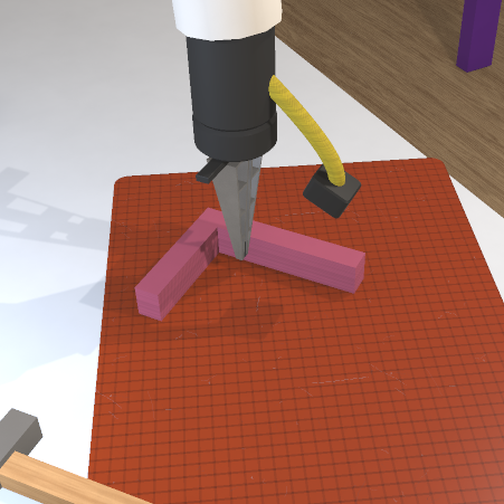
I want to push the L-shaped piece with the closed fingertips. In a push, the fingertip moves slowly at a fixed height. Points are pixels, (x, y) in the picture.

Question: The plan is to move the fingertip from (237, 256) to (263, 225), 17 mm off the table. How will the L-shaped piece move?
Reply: It slides along with almost no turn.
